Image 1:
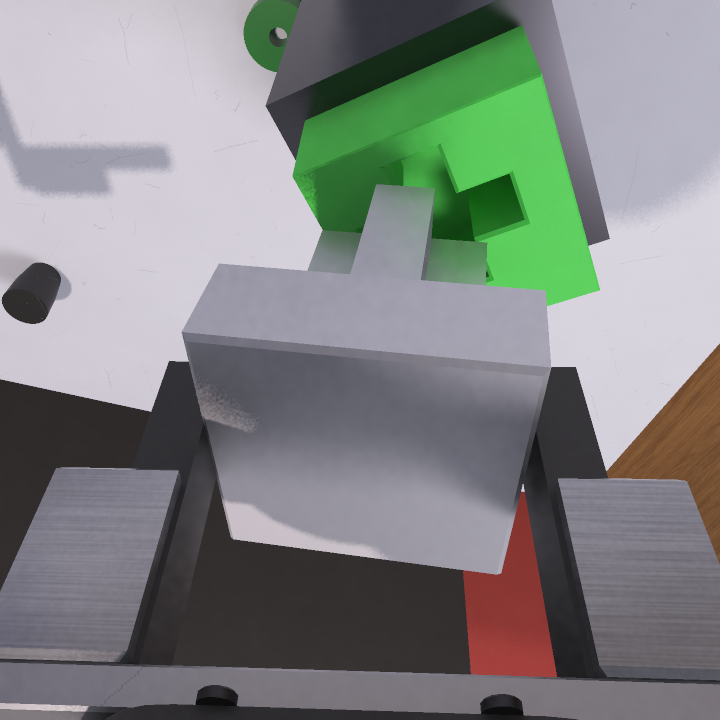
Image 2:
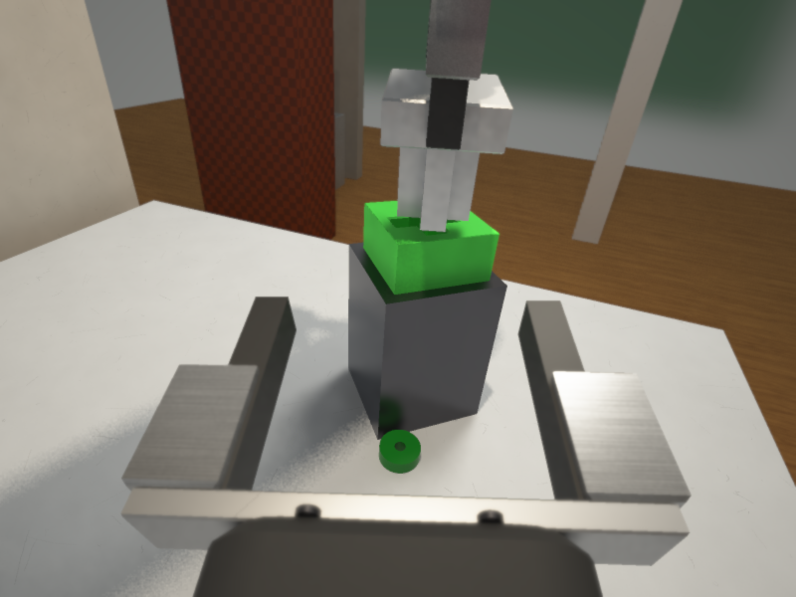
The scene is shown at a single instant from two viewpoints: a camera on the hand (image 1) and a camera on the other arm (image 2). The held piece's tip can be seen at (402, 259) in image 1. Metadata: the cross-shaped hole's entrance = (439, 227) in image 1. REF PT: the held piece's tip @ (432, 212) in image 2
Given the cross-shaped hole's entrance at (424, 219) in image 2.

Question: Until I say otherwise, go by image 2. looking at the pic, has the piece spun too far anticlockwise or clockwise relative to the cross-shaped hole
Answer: clockwise
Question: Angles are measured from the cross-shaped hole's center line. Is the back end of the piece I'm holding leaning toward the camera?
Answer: Yes.
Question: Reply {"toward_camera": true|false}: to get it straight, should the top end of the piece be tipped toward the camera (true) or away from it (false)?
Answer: {"toward_camera": false}
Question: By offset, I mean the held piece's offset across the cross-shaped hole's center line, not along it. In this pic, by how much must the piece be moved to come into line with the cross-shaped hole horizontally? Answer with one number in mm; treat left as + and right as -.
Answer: +4.6 mm
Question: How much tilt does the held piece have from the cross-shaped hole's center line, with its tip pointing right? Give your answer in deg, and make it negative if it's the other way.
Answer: 1
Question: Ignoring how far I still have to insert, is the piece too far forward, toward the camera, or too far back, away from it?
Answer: It's too far forward.
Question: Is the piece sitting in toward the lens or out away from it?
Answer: in
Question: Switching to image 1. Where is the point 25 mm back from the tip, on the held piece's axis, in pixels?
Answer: (390, 321)
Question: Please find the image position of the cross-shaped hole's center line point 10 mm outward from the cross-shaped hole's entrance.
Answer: (441, 249)
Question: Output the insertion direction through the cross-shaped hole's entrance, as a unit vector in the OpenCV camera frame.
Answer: [0.04, -0.69, 0.73]
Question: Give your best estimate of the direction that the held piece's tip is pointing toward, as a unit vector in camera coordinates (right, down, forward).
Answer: [0.16, -0.67, 0.73]
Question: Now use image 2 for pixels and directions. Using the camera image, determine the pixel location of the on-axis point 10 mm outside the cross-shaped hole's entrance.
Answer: (425, 203)
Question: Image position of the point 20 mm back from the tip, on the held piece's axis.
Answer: (436, 180)
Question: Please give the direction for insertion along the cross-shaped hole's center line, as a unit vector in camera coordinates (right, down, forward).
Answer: [-0.07, 0.84, 0.54]
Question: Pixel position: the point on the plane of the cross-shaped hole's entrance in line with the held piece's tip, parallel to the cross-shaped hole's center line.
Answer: (431, 226)
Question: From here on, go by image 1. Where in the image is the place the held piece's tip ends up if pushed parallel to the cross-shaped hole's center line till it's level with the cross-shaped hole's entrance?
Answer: (402, 241)
